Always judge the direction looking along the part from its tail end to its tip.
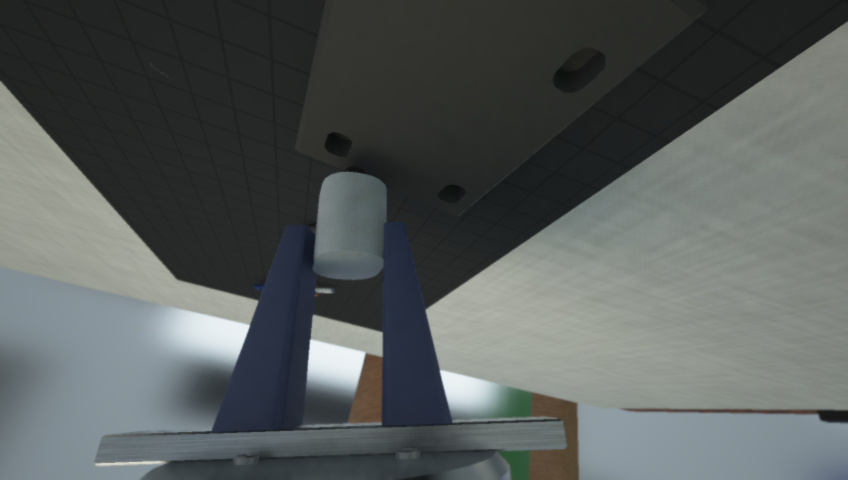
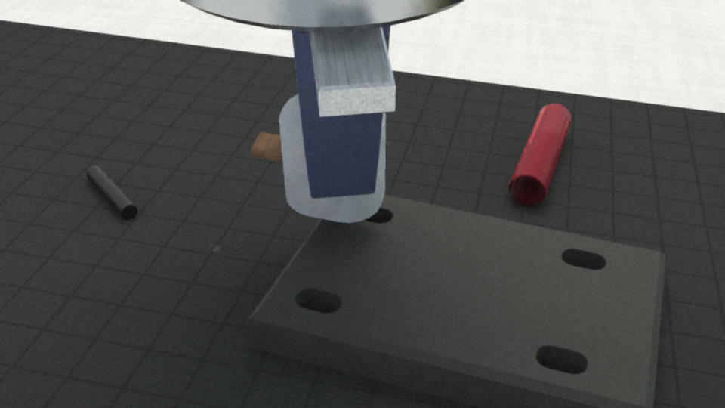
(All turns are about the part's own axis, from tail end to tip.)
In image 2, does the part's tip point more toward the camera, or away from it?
away
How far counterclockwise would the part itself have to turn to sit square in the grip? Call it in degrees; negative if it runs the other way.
22
